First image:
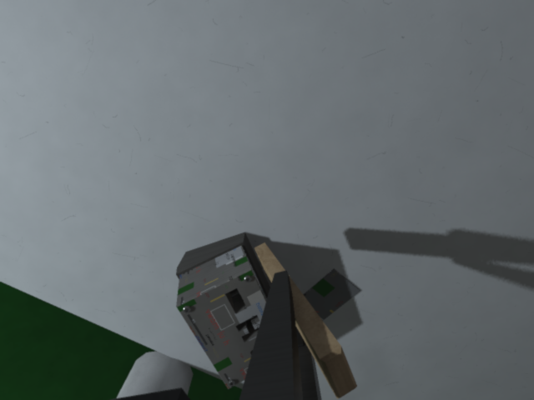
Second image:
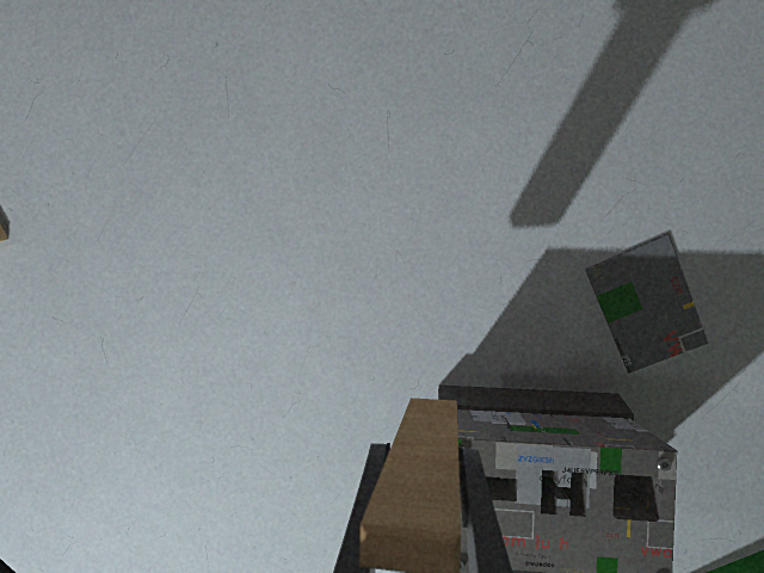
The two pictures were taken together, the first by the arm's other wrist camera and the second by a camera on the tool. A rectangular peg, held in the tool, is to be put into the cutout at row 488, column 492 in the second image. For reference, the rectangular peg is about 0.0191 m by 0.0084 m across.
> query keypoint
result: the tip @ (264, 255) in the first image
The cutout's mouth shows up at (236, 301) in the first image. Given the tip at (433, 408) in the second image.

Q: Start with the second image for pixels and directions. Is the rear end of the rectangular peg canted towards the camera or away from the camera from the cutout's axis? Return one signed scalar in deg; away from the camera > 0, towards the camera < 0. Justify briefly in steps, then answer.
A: If it were straight, the rectangular peg would be seen about 16° from end-on
It's seen about 14° from end-on
Its rear end leans 16 - 14 = 2° towards the camera, so its tip points away from the camera
Answer: -2

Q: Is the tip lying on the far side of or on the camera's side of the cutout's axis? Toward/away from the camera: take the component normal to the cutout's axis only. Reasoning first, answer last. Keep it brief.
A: The second image: tip at (433, 408), cutout at (492, 488)
The first image: tip at (264, 255), cutout at (236, 301)
Let g be the gap along the axis, d the offset away from the second image's camera, and s the offset to the right in the second image
s ≈ -16.0 mm
In the second image it looks -35.2 mm out along the axis: 0.43 g + 0.9 d + 0.08 s = -35.2
In the first image it looks 27.1 mm across the axis (right is positive): -0.89 d + 0.46 s = 27.1
Solving: g = 2.2 mm, d = -38.7 mm
Answer: camera's side

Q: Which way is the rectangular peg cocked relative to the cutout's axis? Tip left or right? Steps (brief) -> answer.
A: Tip at (433, 408)
50 mm back along its center line: (426, 449)
If it were straight, that would be at (437, 453)
The difference has a component of 9.7 px left
At about 3.21 px/mm, that's 9.7 / 3.21 = 3.0 mm
Its rear end leans asin(3.0 / 50) = 3° that way, so its tip points right
Answer: right

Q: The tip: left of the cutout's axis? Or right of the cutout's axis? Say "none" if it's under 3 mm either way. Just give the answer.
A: left
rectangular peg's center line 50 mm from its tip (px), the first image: (285, 289)
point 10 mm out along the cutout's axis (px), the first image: (238, 309)
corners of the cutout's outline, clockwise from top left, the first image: (225, 294), (236, 288), (247, 308), (235, 314)
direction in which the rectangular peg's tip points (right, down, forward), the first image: [-0.25, -0.17, 0.95]
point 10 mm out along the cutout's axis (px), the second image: (496, 499)
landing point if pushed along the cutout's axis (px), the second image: (433, 407)
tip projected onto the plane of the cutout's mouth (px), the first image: (263, 254)

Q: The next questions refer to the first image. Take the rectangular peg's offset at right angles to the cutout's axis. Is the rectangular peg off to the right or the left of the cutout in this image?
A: The right

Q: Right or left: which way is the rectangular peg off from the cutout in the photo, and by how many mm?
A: Right, 30.8 mm

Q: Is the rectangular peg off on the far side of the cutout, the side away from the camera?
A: No
